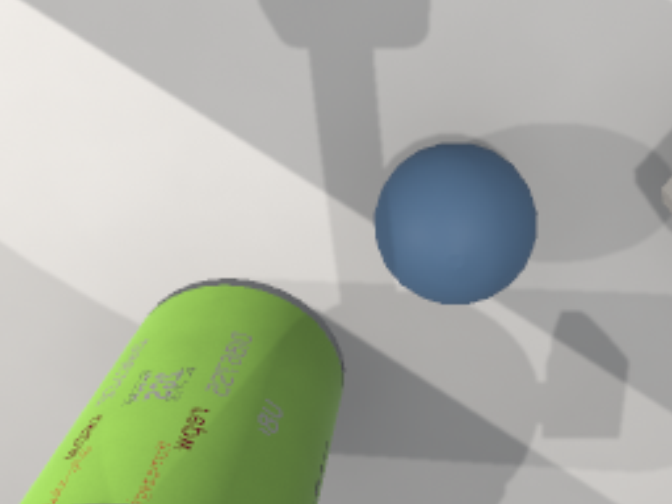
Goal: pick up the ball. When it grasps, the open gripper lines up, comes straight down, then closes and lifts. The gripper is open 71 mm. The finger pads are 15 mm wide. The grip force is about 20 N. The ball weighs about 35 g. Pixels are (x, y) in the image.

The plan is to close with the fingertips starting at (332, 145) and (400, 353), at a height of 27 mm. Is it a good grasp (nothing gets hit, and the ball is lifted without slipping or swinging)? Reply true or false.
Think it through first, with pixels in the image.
Way in: clear.
The fingers overlap it by 10 mm from their tips.
They only catch its edge, so the first finger pushes it aside.
Answer: false
